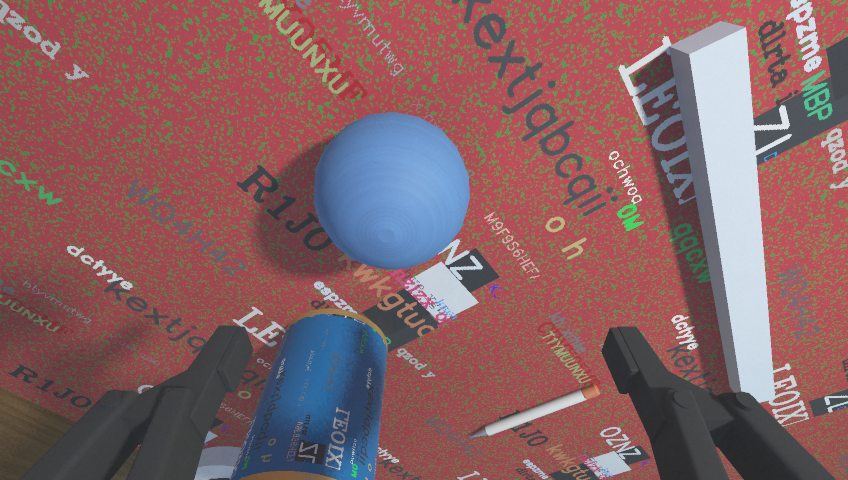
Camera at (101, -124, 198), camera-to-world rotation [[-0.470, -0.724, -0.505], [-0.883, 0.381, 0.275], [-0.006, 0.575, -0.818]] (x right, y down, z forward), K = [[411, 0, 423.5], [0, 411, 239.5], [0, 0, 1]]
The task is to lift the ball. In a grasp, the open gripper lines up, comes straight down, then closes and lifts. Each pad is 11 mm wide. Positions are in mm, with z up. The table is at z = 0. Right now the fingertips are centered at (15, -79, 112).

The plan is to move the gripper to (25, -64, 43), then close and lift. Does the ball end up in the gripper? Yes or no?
Yes

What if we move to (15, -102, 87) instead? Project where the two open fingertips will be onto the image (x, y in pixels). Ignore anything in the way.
(329, 259) and (648, 259)

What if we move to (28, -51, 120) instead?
(139, 361) and (509, 362)
